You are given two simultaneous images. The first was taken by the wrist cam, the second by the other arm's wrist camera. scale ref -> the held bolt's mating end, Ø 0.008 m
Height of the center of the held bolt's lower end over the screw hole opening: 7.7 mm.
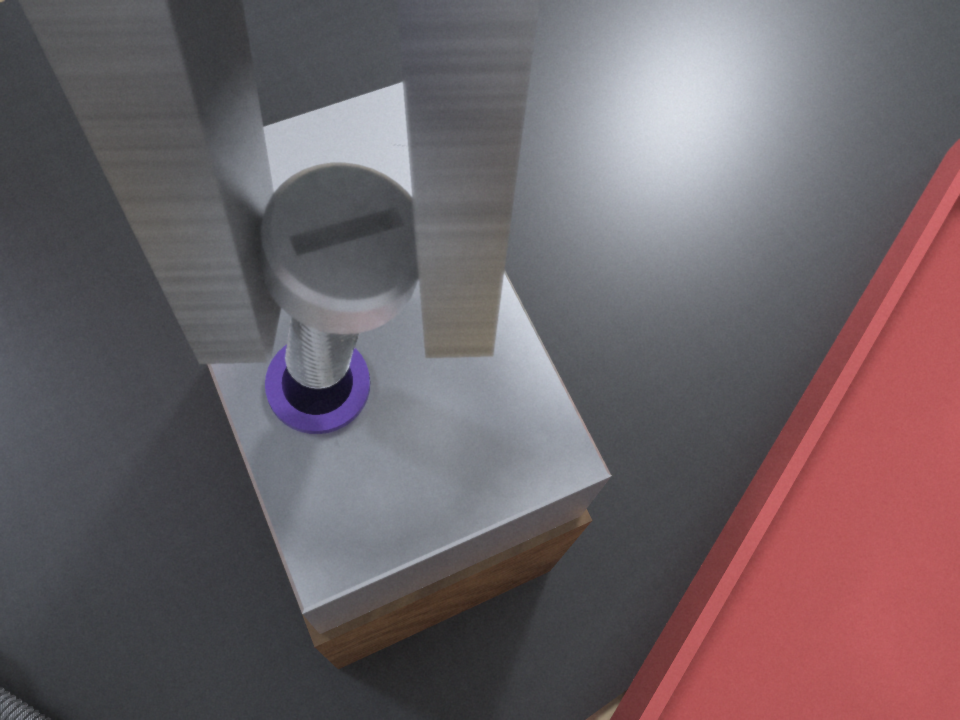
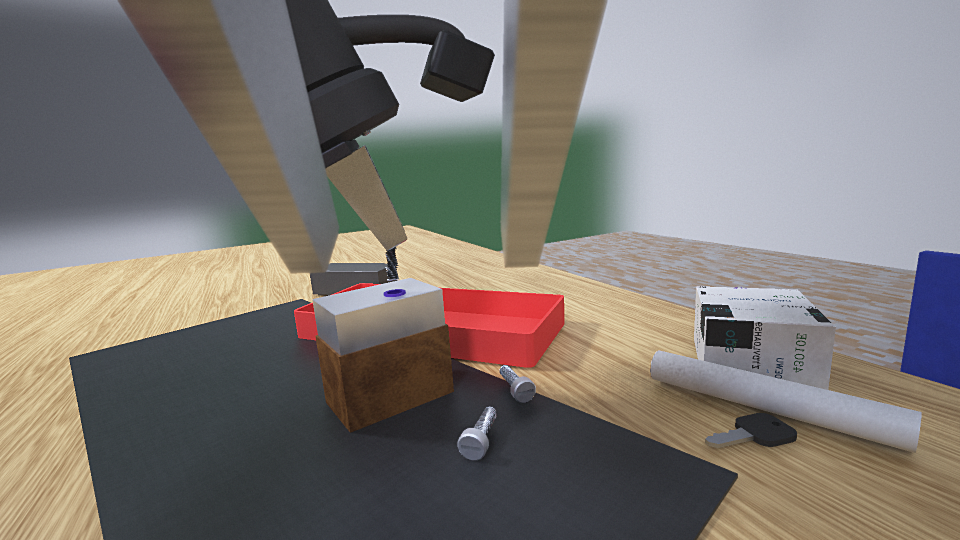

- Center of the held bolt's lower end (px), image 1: (317, 359)
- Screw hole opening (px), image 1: (317, 381)
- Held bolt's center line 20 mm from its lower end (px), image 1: (332, 293)
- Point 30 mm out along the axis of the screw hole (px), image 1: (290, 276)
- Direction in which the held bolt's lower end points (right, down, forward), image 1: [-0.24, 0.34, 0.91]
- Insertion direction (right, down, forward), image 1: [-0.07, 0.38, 0.92]
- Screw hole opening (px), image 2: (394, 292)
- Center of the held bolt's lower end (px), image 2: (393, 279)
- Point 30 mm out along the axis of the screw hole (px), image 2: (389, 244)
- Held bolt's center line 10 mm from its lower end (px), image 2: (391, 263)
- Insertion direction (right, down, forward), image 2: [0.07, 0.97, 0.23]
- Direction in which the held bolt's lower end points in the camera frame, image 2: [0.07, 1.00, 0.06]
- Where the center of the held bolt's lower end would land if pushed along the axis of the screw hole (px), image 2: (394, 291)
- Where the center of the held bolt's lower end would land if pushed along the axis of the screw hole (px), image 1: (322, 381)
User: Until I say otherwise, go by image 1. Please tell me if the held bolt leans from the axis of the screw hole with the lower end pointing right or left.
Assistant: Left
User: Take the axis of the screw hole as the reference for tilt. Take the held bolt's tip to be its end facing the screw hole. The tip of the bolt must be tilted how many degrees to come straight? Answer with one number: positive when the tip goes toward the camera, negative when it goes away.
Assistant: +4°
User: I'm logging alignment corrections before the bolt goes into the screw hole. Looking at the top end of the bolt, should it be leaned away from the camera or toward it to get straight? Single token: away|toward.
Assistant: away
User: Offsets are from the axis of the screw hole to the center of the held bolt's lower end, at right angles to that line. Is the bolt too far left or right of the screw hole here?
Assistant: right
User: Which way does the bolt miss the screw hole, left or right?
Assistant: right
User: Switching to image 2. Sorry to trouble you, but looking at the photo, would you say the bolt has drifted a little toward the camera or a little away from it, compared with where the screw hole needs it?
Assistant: away
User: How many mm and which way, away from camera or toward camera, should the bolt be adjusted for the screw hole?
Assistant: 0.7 mm toward the camera.
